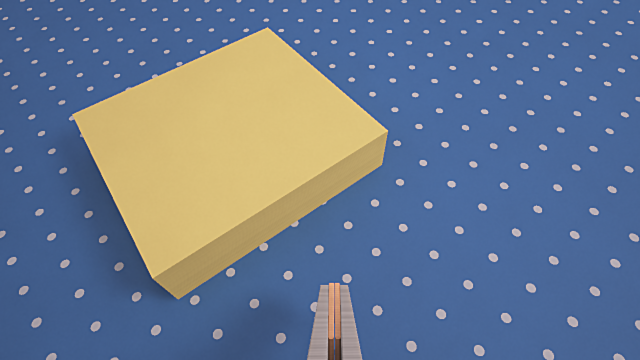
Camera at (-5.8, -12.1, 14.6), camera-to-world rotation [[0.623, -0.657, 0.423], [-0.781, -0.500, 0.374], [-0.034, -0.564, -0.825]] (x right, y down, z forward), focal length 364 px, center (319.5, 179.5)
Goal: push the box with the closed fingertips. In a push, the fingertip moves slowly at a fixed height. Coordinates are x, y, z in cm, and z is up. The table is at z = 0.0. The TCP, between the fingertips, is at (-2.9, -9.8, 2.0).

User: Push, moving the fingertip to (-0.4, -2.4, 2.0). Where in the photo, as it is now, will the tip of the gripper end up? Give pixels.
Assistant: (234, 149)

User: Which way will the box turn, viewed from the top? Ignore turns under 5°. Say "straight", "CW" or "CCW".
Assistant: straight

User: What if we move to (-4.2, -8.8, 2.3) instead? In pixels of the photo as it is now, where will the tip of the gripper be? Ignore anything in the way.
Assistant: (286, 306)
